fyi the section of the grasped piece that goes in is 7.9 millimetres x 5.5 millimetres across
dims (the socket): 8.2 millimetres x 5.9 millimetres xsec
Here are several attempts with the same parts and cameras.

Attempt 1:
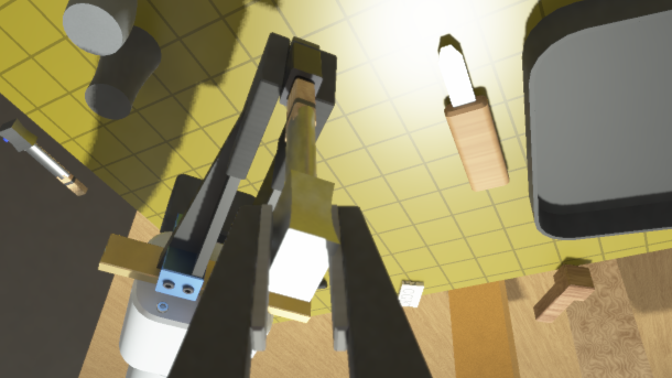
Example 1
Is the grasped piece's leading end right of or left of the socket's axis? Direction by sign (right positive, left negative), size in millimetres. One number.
0.1
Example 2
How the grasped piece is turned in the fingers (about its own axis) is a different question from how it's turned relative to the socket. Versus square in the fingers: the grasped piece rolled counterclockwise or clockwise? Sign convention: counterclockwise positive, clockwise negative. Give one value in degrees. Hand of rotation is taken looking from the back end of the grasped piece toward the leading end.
-20
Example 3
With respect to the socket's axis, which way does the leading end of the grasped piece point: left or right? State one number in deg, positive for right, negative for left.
0
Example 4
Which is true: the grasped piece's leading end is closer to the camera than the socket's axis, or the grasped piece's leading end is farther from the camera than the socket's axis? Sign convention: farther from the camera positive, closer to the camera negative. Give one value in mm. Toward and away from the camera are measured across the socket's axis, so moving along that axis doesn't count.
-0.1
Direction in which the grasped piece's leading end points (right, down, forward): [0.00, -0.59, 0.80]

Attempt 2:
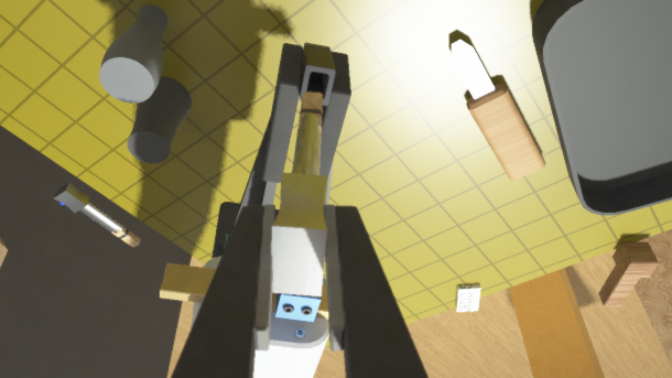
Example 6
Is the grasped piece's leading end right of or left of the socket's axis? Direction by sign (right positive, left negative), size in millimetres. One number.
-2.2
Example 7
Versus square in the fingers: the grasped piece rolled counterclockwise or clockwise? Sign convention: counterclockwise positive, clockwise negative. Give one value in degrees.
-3
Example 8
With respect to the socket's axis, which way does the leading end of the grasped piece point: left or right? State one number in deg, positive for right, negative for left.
4
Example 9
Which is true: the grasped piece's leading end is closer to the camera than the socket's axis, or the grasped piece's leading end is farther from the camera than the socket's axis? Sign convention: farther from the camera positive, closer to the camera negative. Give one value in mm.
0.0
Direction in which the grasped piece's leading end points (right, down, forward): [0.05, -0.54, 0.84]

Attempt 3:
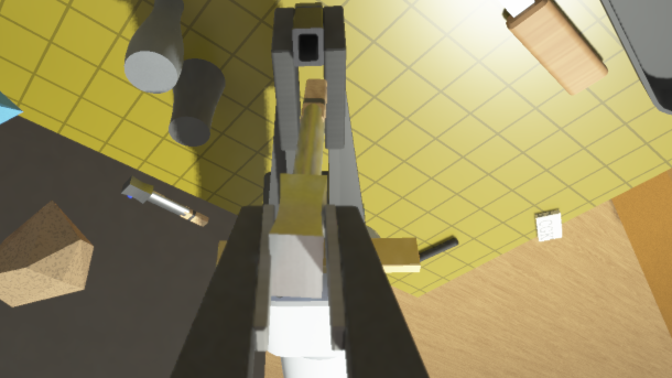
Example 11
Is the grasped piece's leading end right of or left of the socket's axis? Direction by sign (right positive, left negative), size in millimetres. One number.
2.4
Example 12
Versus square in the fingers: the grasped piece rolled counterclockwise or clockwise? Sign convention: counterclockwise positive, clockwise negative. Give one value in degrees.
0
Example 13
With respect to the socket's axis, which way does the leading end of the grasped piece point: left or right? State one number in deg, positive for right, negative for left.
3
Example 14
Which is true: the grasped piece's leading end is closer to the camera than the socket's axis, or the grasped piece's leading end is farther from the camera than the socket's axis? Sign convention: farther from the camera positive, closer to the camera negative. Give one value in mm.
5.5
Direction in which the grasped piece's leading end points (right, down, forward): [0.07, -0.60, 0.80]

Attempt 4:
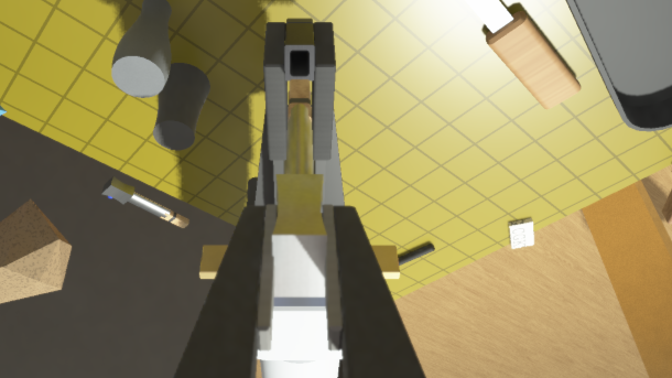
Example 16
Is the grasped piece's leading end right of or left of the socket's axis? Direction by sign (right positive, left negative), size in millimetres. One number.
0.0
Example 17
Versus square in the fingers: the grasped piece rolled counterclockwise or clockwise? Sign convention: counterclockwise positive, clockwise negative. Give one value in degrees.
0
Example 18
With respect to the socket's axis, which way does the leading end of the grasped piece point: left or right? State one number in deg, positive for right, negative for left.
0
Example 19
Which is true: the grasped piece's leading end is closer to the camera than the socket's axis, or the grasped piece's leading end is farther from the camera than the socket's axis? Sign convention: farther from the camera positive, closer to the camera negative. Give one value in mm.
0.0
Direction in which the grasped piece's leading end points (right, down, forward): [0.00, -0.60, 0.80]

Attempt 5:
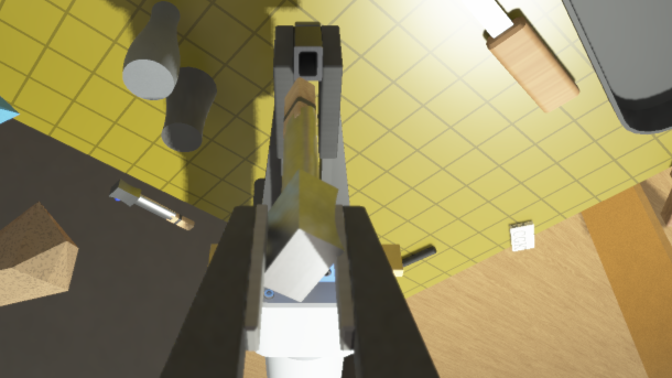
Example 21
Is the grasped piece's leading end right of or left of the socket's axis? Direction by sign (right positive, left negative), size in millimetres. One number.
-2.5
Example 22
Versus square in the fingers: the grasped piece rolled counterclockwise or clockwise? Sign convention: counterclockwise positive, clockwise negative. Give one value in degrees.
-31
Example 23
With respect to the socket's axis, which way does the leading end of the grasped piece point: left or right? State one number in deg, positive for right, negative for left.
0
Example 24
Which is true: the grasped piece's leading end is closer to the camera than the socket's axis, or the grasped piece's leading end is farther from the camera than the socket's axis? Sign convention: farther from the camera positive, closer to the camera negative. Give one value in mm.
-2.6
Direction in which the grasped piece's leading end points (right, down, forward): [0.00, -0.60, 0.80]

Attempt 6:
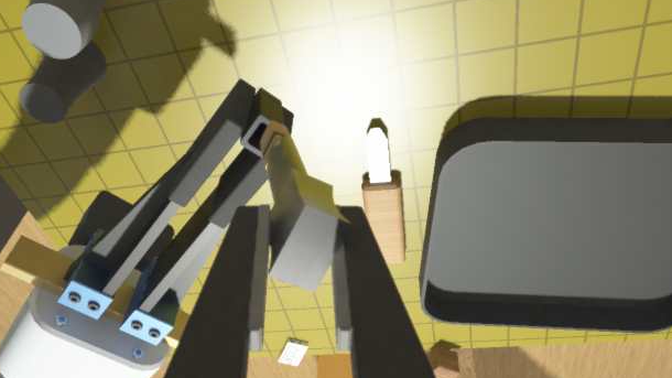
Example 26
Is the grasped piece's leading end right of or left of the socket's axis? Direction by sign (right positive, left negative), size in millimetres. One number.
3.3
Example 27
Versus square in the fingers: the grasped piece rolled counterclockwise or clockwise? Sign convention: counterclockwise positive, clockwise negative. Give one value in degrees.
-27
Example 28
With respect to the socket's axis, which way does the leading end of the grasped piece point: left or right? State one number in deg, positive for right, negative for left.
-4
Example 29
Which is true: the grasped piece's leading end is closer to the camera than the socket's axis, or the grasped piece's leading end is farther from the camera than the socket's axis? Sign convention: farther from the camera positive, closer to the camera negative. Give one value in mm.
-4.0
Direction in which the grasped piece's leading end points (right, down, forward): [-0.13, -0.40, 0.91]

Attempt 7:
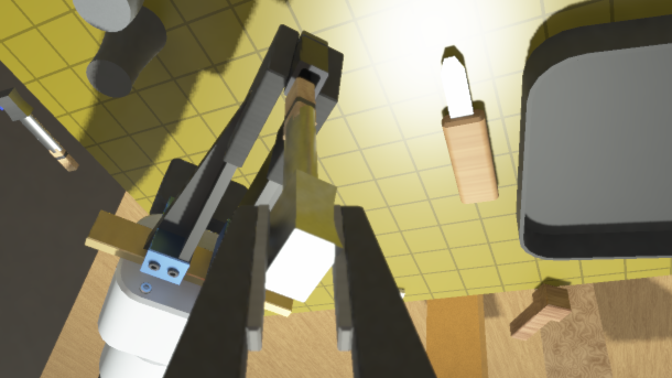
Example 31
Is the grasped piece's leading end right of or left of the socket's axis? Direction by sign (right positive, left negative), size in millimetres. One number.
-1.4
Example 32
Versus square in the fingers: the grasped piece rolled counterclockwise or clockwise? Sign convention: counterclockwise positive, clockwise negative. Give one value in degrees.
-27
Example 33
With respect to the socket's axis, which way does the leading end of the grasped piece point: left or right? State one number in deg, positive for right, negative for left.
-2
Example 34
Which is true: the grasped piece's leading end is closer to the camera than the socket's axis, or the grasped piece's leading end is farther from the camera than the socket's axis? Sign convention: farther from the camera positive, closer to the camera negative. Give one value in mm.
0.5
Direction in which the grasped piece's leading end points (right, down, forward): [0.00, -0.60, 0.80]

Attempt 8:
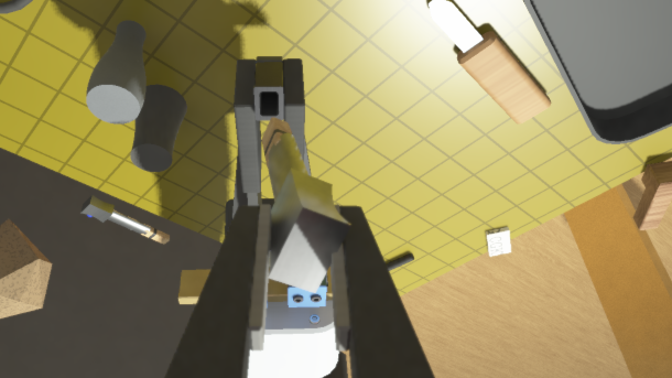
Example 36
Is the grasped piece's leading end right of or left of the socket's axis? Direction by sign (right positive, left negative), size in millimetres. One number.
1.8
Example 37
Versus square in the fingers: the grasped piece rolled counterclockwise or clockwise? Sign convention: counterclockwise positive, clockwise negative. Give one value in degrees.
-25
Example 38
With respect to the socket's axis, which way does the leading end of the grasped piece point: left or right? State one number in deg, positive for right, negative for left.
-5
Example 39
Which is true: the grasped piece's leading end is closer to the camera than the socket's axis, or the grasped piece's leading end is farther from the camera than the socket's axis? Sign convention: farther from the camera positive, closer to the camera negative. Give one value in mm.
-0.1
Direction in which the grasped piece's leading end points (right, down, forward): [-0.12, -0.42, 0.90]
